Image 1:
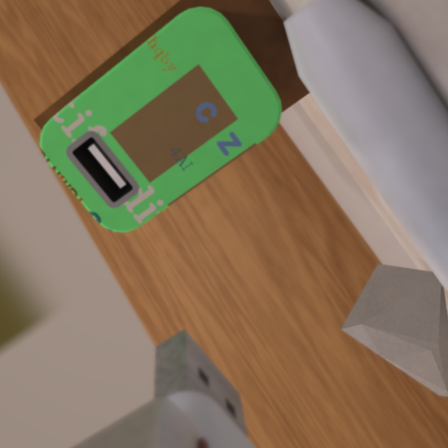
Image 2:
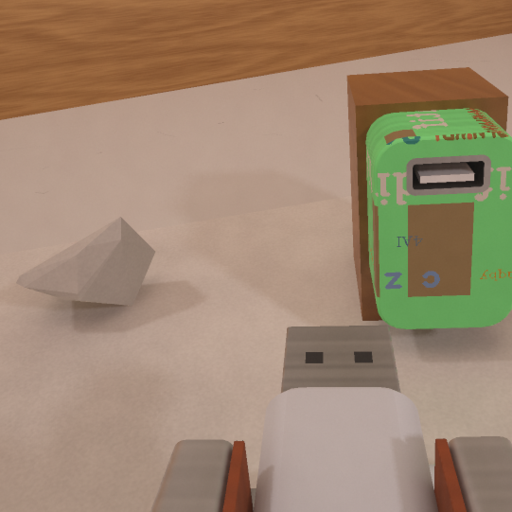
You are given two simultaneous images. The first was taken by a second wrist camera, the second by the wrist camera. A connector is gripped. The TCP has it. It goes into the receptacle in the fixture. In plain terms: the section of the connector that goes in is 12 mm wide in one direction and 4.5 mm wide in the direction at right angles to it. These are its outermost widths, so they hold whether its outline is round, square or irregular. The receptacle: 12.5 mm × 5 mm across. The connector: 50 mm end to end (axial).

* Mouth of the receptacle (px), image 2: (448, 175)
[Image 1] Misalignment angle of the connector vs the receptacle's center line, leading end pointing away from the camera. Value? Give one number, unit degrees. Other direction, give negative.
-1
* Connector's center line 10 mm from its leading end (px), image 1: (203, 430)
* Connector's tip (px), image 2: (338, 340)
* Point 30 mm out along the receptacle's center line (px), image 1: (74, 232)
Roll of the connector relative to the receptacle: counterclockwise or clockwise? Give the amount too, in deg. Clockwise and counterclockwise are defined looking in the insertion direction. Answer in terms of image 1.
0°
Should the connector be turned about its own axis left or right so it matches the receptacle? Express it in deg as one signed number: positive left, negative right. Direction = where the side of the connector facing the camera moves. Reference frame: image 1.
0
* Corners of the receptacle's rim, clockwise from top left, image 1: (71, 152), (91, 136), (134, 188), (113, 203)
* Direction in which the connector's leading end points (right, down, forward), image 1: [0.05, -0.35, 0.94]
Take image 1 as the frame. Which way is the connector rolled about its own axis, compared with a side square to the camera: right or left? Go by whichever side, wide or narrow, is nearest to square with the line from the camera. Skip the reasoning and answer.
Left
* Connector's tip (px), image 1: (198, 370)
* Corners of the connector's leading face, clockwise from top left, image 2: (286, 325), (389, 323), (389, 355), (289, 356)
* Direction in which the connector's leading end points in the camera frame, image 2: [0.08, -0.34, 0.94]
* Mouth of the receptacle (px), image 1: (102, 170)
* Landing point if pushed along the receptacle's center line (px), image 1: (189, 243)
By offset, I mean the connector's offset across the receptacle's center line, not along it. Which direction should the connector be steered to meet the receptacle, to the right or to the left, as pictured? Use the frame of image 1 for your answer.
It should be steered to the left.
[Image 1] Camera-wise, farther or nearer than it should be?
Farther
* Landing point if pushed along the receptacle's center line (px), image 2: (329, 202)
